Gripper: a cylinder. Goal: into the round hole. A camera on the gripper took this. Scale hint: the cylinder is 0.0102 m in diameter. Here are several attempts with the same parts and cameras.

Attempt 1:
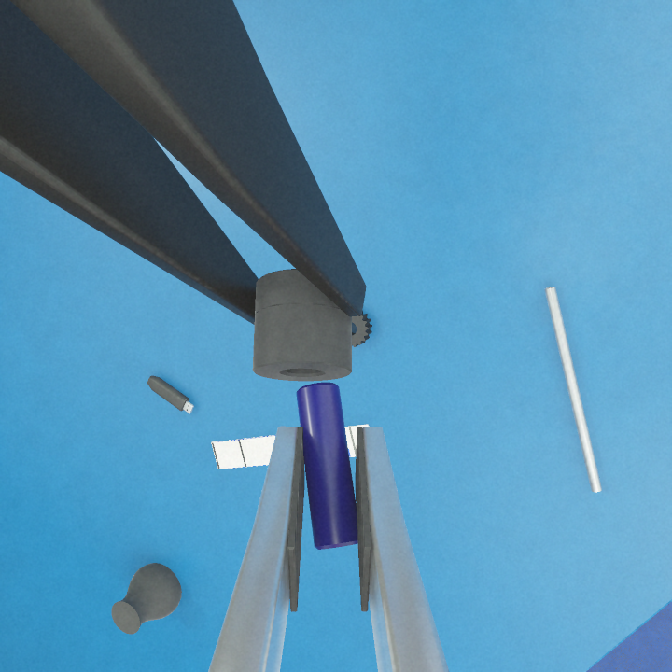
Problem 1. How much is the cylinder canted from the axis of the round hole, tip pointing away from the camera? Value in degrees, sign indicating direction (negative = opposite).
4.5

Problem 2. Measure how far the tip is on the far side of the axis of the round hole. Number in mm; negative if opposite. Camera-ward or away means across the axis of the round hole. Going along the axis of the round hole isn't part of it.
-13.1

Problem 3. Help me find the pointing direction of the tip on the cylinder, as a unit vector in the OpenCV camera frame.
[-0.14, -0.94, 0.32]

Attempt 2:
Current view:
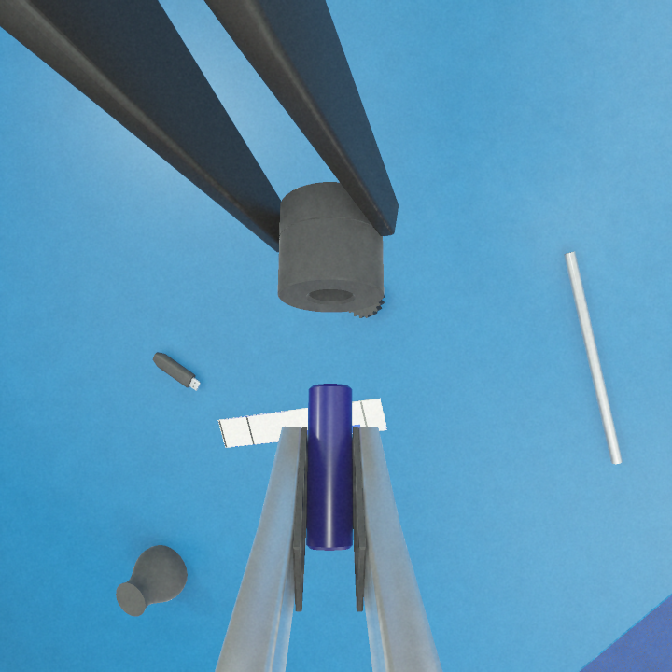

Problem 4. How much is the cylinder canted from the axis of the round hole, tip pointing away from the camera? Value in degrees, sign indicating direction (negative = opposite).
0.0

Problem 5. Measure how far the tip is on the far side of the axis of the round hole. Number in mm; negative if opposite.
0.0

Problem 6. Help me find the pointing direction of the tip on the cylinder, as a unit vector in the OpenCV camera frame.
[0.00, -0.97, 0.25]

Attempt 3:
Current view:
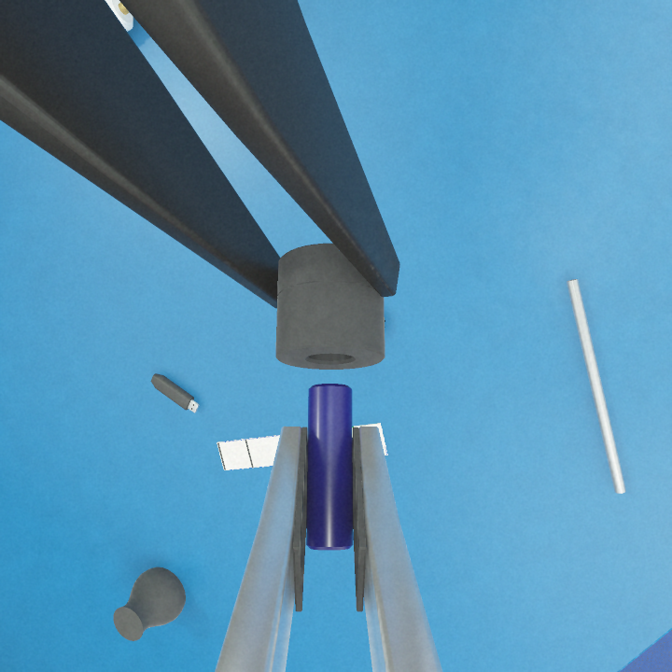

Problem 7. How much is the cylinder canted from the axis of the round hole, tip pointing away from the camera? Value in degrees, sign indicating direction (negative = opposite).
0.0

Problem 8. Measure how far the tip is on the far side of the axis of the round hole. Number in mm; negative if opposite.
0.2

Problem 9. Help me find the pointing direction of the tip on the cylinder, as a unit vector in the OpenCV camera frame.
[0.00, -0.97, 0.26]
